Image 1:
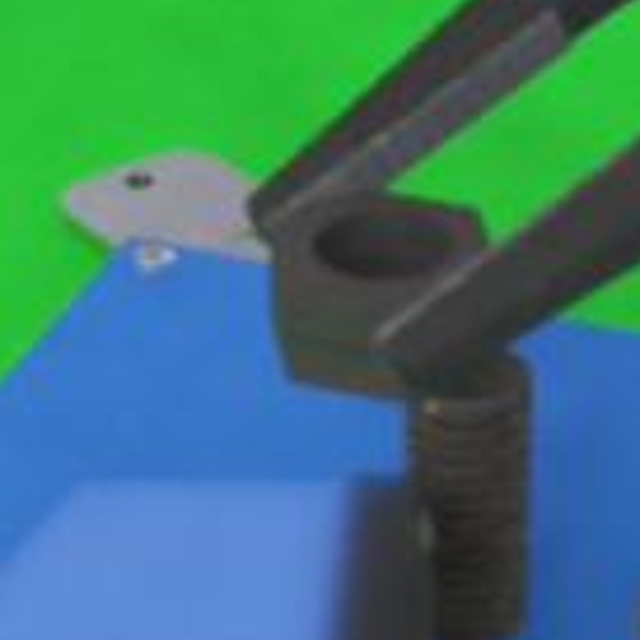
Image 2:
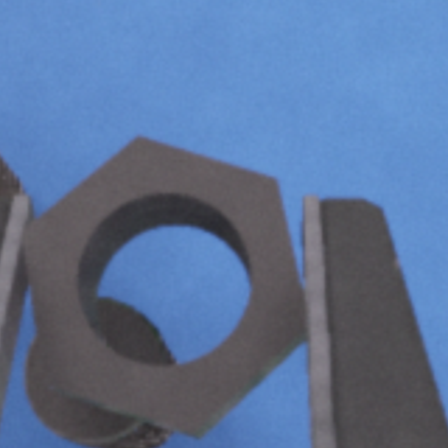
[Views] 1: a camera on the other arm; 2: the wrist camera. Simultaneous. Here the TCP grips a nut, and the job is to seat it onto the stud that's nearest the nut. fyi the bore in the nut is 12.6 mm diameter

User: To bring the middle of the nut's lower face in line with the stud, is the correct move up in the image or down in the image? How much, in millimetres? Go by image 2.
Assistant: down, 5.3 mm
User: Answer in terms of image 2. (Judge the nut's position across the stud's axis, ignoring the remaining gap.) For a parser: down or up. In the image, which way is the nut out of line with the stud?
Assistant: up
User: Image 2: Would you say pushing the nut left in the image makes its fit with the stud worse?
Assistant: No
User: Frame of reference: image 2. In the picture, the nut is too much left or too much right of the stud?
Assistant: Too much right
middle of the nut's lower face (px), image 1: (383, 342)
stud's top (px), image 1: (468, 370)
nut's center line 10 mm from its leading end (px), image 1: (384, 247)
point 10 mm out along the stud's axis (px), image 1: (470, 275)
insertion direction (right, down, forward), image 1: [-0.04, 0.84, 0.54]
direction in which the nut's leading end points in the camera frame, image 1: [-0.04, 0.84, 0.54]
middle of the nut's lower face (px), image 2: (174, 301)
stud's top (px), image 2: (94, 368)
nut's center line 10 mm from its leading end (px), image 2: (164, 277)
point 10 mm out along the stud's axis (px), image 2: (74, 353)
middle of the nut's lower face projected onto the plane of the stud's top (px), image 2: (175, 303)
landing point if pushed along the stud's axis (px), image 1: (383, 352)
